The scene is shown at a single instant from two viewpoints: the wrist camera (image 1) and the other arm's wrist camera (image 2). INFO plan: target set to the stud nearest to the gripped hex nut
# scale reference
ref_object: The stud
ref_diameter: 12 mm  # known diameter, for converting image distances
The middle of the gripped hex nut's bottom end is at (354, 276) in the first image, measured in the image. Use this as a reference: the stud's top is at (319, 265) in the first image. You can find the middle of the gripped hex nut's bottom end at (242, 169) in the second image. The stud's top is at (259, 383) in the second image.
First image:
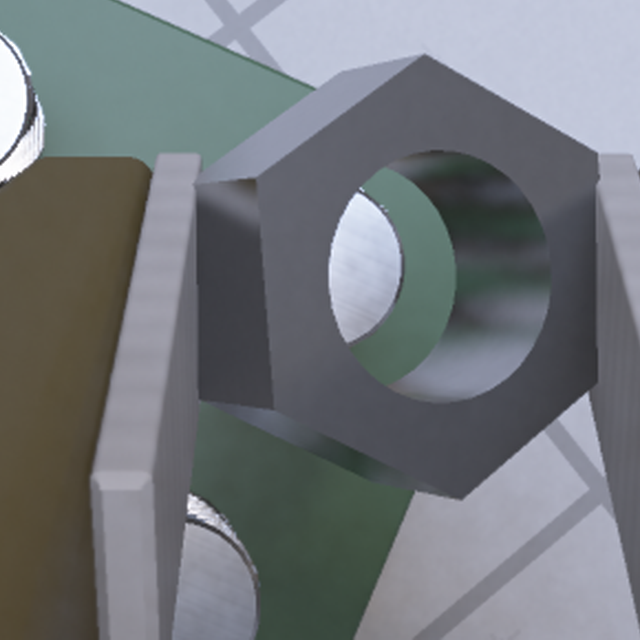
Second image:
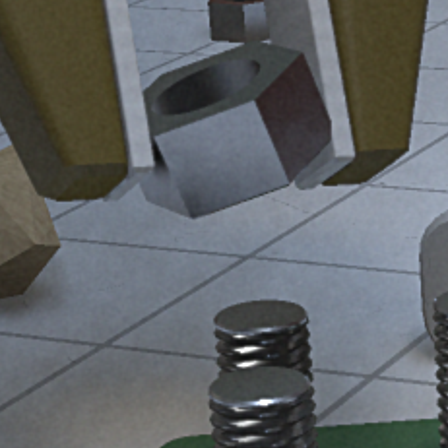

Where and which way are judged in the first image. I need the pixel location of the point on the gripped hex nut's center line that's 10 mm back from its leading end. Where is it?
(441, 275)

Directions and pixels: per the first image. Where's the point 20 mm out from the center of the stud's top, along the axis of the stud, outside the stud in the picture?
(356, 255)

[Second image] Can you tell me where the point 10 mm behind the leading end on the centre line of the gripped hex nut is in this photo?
(206, 88)

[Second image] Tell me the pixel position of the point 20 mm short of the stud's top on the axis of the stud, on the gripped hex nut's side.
(244, 213)

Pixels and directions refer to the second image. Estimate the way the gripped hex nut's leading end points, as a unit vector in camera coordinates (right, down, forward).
[0.32, 0.82, 0.48]

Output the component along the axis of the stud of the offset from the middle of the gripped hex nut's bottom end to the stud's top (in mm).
24.5 mm

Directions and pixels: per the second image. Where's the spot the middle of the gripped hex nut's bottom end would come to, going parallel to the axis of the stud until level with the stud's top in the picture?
(260, 379)

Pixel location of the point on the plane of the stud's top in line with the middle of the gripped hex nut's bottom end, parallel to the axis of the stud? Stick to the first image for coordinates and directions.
(309, 284)

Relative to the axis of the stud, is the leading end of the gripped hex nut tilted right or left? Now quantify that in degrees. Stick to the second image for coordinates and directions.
right, 18°

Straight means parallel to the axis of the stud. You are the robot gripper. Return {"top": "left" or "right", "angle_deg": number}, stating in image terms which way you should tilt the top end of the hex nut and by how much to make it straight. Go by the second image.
{"top": "right", "angle_deg": 18}

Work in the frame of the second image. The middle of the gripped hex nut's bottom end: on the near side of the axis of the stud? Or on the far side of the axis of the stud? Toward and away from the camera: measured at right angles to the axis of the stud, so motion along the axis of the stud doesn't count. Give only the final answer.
far side

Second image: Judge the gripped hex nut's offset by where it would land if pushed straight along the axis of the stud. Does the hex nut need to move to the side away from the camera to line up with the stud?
No

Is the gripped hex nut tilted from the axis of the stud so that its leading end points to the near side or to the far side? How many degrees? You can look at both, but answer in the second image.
far side, 6°

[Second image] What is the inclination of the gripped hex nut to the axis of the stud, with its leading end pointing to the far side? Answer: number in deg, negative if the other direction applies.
6
